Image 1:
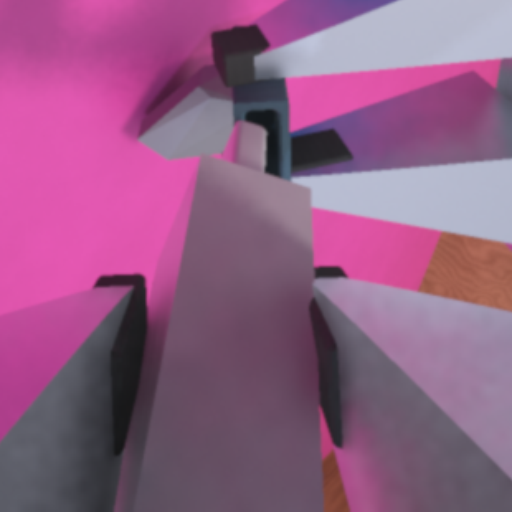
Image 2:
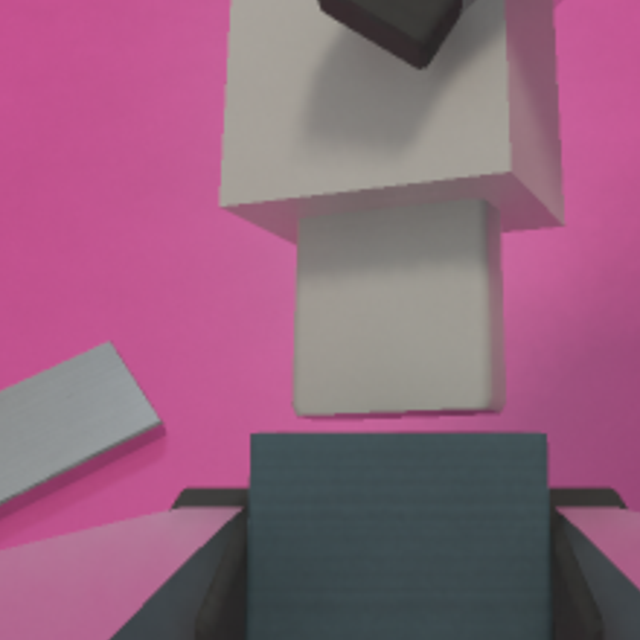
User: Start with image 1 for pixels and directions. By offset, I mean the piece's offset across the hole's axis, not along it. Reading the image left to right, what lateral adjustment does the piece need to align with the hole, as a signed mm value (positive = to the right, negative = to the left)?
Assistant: +6 mm

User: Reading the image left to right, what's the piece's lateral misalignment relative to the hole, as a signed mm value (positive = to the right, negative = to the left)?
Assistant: -6 mm

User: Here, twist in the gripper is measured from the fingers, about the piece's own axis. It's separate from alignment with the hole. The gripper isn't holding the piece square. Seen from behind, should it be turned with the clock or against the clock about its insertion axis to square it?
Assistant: It should be turned against the clock.

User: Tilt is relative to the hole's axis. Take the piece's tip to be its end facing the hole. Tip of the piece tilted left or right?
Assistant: Right

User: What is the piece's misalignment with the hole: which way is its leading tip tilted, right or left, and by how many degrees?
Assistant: Right, 5 degrees

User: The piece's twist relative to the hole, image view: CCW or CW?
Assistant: CW
